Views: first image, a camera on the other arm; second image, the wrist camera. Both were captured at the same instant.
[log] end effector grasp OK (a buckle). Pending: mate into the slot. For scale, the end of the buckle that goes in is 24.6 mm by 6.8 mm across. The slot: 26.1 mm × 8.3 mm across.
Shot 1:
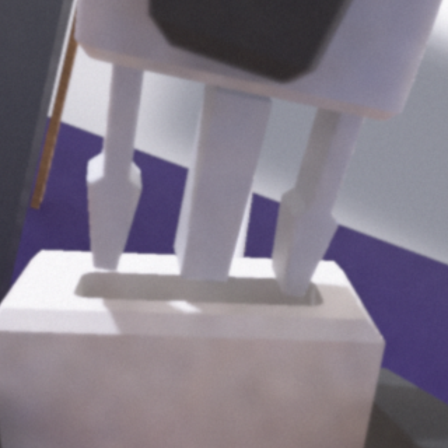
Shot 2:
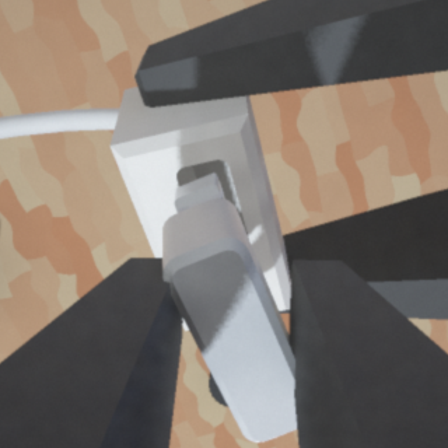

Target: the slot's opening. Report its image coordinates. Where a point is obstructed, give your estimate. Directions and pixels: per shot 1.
[199, 287]

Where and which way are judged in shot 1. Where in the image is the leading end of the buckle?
[199, 268]

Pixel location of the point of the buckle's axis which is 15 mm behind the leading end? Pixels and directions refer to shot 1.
[231, 119]

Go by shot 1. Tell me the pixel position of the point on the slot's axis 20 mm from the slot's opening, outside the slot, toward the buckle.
[207, 78]

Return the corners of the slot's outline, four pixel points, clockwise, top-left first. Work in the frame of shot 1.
[82, 270], [313, 279], [326, 306], [70, 298]

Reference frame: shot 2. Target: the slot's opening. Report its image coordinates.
[221, 233]

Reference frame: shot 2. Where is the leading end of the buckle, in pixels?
[222, 241]

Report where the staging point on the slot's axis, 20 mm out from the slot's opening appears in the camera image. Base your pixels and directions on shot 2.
[224, 314]

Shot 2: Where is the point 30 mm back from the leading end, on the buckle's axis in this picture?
[244, 343]

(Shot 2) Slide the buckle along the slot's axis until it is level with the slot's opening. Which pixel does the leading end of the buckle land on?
[221, 233]

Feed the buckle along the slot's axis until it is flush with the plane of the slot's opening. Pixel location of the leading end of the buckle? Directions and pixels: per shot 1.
[198, 288]

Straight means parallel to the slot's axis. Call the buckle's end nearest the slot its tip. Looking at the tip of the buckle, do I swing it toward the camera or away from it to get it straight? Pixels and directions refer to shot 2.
Toward

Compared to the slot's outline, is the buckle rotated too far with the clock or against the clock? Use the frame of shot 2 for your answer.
against

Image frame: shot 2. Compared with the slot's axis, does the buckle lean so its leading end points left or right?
left

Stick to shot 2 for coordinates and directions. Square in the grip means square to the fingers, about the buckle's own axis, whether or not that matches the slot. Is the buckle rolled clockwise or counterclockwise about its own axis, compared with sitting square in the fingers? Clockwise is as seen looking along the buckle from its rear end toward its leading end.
counterclockwise

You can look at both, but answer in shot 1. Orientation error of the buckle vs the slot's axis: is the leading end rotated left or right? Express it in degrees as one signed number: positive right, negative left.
-10
